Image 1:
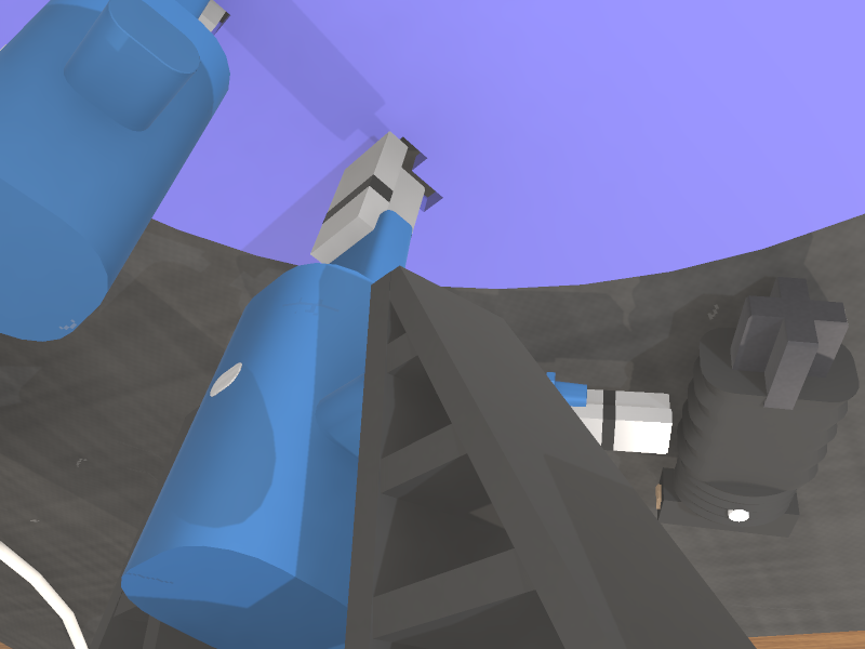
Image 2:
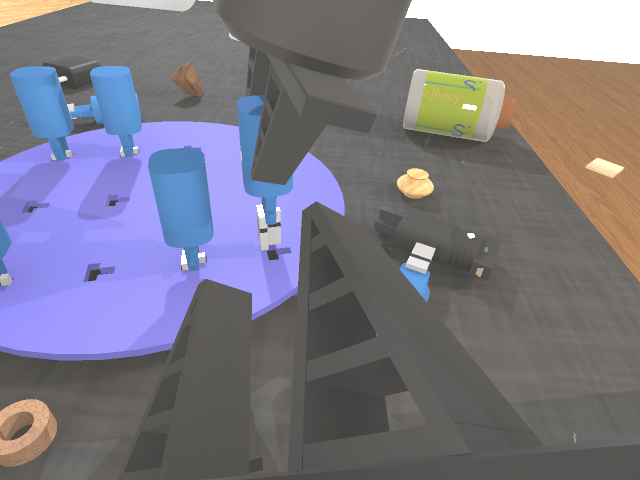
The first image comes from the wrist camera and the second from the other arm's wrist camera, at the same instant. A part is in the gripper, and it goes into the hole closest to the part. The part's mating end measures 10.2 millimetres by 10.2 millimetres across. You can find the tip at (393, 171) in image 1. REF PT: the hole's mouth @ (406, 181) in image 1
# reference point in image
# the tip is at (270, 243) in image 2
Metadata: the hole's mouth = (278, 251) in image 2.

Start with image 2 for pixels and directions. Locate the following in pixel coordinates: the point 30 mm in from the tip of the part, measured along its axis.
(268, 190)
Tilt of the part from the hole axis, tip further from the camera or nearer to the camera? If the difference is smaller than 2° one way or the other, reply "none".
none
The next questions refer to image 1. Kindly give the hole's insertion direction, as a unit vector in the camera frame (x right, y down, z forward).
[0.16, -0.72, 0.67]
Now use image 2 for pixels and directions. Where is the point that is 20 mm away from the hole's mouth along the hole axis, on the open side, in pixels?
(278, 217)
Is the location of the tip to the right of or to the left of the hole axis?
Left
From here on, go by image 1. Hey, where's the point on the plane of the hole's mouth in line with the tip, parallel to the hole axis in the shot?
(398, 156)
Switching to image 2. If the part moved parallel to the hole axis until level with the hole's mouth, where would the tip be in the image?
(270, 248)
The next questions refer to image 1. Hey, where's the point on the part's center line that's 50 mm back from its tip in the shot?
(297, 450)
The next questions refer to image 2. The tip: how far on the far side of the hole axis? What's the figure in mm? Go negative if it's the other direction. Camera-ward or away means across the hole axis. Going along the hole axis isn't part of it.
2
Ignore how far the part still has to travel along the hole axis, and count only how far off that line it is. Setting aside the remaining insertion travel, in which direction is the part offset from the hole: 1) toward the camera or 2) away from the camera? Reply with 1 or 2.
2
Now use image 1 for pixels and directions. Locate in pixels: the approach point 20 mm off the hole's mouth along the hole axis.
(379, 271)
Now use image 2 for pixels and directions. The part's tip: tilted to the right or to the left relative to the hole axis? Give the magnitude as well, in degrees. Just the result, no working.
Right, 1°
